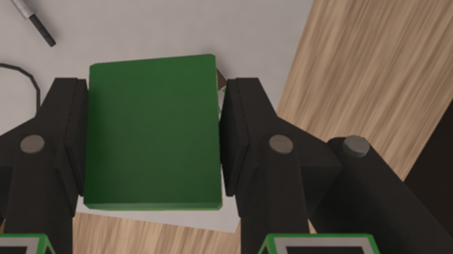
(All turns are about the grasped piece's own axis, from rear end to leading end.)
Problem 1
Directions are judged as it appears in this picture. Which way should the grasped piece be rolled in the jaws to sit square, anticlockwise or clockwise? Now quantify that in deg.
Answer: clockwise, 10.8°
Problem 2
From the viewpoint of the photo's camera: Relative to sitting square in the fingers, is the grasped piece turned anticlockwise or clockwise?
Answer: anticlockwise
